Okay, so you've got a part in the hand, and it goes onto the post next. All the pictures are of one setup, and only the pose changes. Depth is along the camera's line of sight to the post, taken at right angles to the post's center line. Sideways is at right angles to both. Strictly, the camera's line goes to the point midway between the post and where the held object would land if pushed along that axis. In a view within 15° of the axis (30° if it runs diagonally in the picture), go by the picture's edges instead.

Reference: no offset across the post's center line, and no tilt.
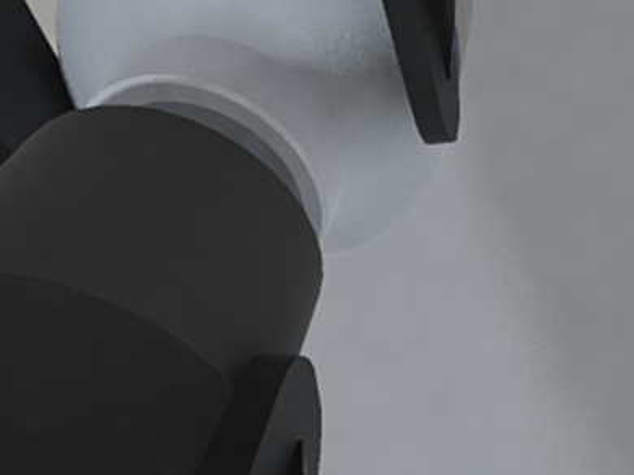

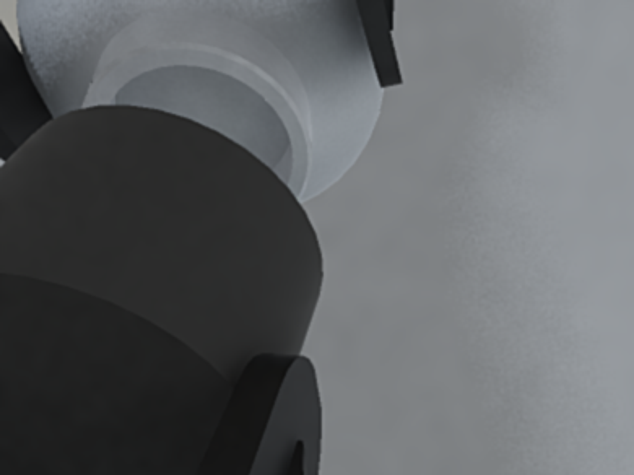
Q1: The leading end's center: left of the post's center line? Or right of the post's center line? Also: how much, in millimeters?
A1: left, 1.4 mm
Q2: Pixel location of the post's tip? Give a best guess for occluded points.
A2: [201, 152]

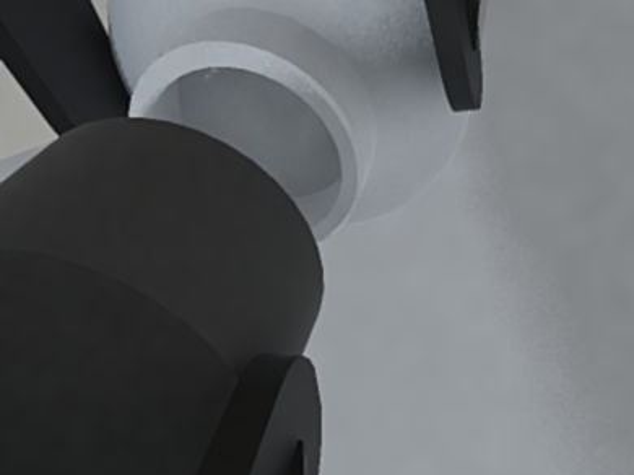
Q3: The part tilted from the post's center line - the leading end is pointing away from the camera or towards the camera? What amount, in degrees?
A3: away, 5°
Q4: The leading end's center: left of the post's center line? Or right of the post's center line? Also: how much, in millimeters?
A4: left, 1.3 mm
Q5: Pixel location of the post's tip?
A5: [247, 159]

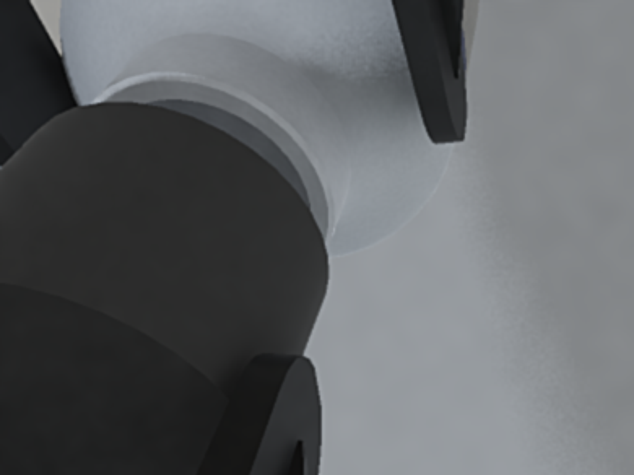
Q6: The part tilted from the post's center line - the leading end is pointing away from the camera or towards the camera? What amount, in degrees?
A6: towards, 3°
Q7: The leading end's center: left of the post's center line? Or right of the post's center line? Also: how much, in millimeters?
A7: left, 0.1 mm
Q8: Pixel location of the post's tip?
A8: [207, 198]

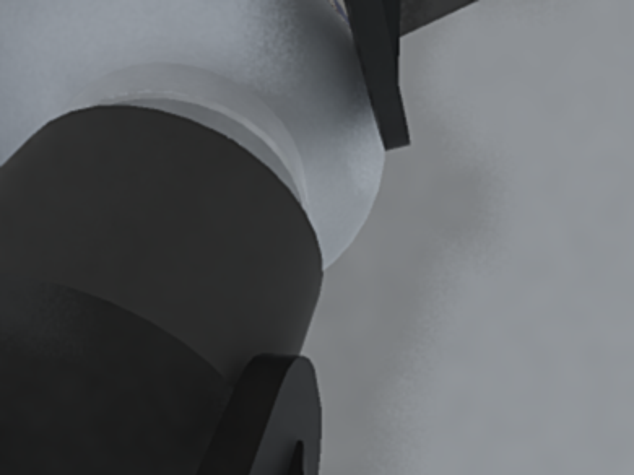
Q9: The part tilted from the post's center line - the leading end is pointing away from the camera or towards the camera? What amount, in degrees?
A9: towards, 14°
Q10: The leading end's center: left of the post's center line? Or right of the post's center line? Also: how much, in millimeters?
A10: 0.0 mm
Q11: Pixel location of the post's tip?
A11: [178, 222]

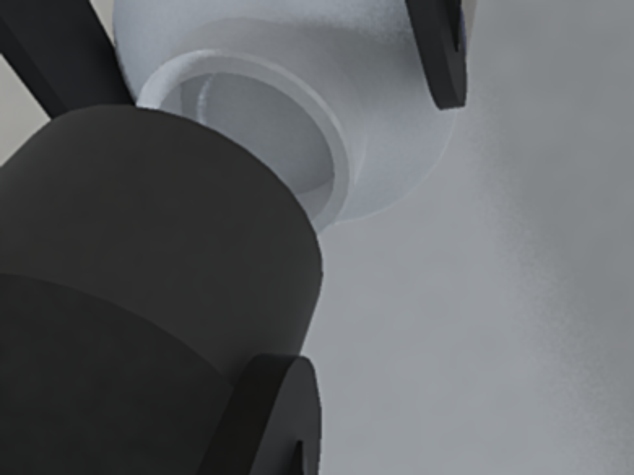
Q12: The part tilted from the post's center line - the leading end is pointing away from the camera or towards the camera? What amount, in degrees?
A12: 0°
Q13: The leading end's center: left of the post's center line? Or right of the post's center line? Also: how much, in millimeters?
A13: left, 2.3 mm
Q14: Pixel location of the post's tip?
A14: [245, 159]

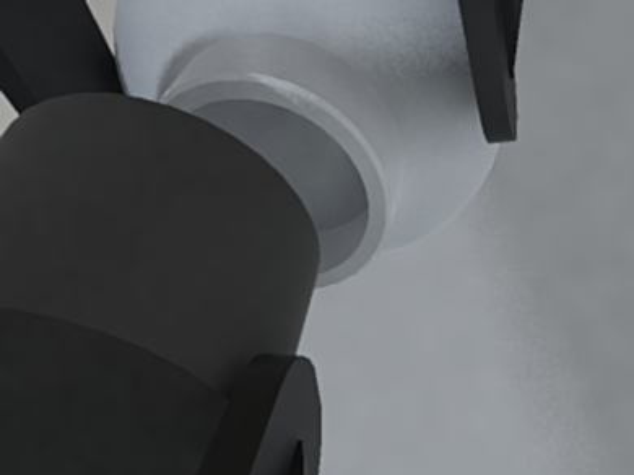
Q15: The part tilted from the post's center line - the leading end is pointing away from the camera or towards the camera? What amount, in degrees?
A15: towards, 7°
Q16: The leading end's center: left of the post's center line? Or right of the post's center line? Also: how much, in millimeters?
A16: left, 7.9 mm
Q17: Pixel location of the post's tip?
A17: [266, 197]
